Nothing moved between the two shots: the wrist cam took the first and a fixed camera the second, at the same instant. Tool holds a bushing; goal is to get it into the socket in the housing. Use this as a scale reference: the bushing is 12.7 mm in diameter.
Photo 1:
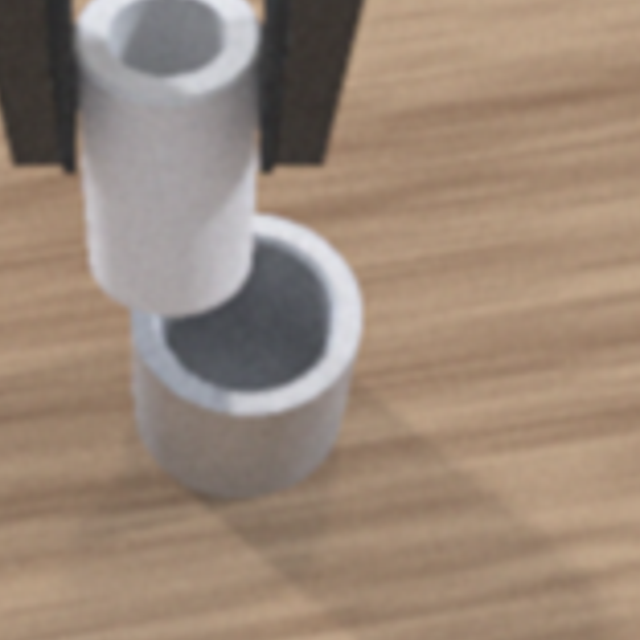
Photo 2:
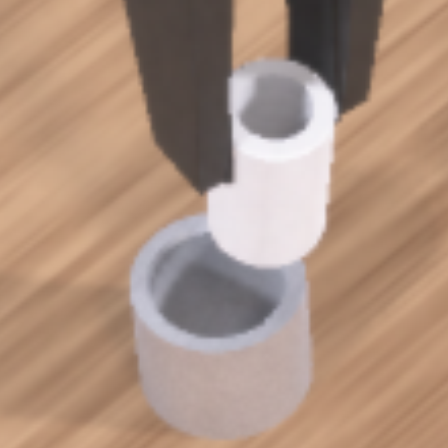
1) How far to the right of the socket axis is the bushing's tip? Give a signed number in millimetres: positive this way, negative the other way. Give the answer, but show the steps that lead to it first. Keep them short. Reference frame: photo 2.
Tip at (266, 216), socket at (217, 281)
Gap along the axis ≈ 7.3 mm
Pushed straight in, it lands at (269, 258)
Its miss has a component of 53.9 px to the right
Scale that way ≈ 9.25 px/mm
Offset = 53.9 / 9.25 = 5.8 mm
So: 5.8

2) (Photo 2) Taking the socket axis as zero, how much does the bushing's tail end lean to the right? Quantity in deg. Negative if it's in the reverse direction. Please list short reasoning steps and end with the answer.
Tip at (266, 216)
20 mm back along its center line: (274, 114)
If it were straight, that would be at (256, 96)
The difference has a component of 16.0 px to the right
At about 9.64 px/mm, that's 16.0 / 9.64 = 1.7 mm
Its tail end leans asin(1.7 / 20) = 5° that way, so its tip points to the left
So: 5

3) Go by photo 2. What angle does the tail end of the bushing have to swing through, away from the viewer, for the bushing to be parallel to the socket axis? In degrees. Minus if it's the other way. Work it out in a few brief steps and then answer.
Tip at (266, 216)
20 mm back along its center line: (274, 114)
If it were straight, that would be at (256, 96)
The difference has a component of 17.9 px toward the viewer
At about 7.37 px/mm, that's 17.9 / 7.37 = 2.4 mm
Its tail end leans asin(2.4 / 20) = 7° that way, so its tip points away from the viewer
So: 7

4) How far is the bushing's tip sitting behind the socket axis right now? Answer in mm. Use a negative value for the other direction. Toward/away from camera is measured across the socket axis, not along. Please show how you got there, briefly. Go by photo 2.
Photo 2: tip at (266, 216), socket at (217, 281)
Photo 1: tip at (170, 253), socket at (246, 312)
Let g be the gap along the axis, d the offset away from photo 2's camera, and s the offset to the right in photo 2
s ≈ 5.8 mm
In photo 2 it looks 6.4 mm out along the axis: 0.62 g + 0.79 d - 0.01 s = 6.4
In photo 1 it looks 4.1 mm out along the axis: 0.53 g - 0.77 d + 0.37 s = 4.1
Solving: g = 7.3 mm, d = 2.5 mm
So: 2.5
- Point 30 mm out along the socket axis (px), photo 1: (267, 65)
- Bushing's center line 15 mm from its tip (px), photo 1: (168, 106)
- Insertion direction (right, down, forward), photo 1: [0.00, 0.33, 0.94]
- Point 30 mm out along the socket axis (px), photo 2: (200, 102)
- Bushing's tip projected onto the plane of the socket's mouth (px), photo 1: (170, 303)
